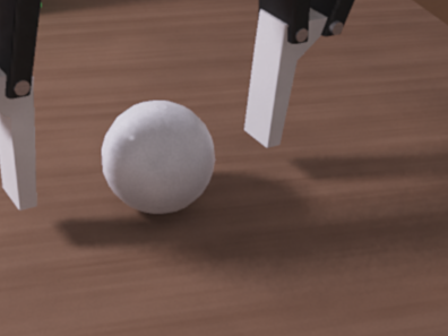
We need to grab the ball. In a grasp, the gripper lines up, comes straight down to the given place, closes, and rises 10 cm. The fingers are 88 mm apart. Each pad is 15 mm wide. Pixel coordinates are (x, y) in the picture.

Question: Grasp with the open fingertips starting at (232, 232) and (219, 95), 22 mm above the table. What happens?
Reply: A finger catches its edge, and pushes it aside.
